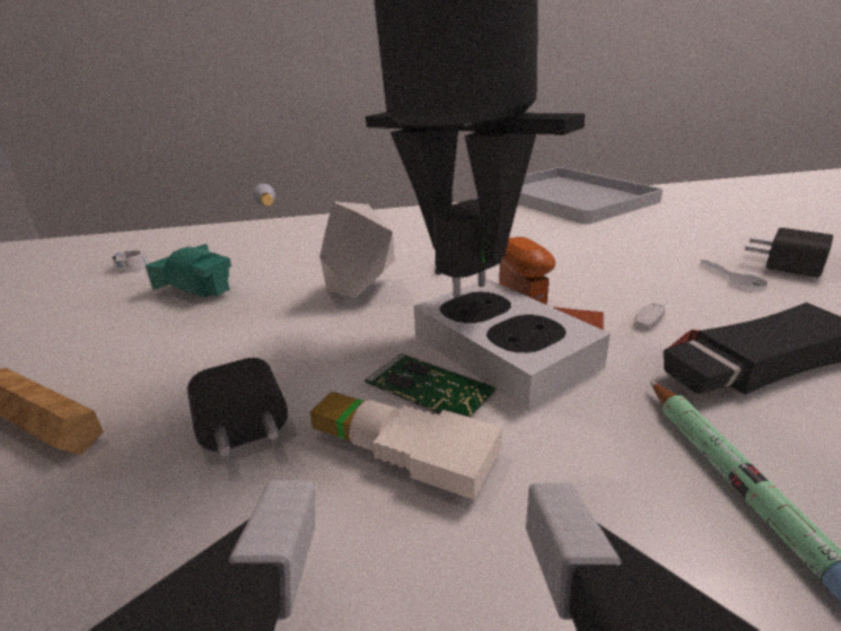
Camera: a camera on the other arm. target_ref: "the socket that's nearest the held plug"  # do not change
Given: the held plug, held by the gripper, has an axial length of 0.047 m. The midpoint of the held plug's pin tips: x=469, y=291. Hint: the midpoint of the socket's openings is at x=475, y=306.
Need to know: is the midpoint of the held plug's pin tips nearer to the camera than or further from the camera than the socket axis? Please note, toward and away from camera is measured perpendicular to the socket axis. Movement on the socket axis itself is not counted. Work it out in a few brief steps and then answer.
Lower end at x=469, y=291, socket at x=475, y=306
Gap along the axis ≈ 8.2 mm
Pushed straight in, it lands at x=469, y=304
Its miss has a component of 2.0 px further from the camera
Scale that way ≈ 0.81 px/mm
Offset = 2.0 / 0.81 = 2.5 mm
Final answer: further
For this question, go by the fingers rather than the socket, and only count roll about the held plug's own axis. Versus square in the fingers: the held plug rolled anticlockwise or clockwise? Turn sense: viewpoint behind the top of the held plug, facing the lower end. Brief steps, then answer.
Across its lower end, its midline runs from x=453, y=297 to x=484, y=284
Square in the fingers, that would run from x=456, y=298 to x=481, y=284
So it's rolled about 8° clockwise
Final answer: clockwise
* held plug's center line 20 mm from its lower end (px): x=469, y=257
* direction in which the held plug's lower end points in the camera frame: [0.05, 0.88, 0.46]
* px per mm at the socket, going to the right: 1.8
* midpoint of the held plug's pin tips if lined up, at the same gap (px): x=475, y=293
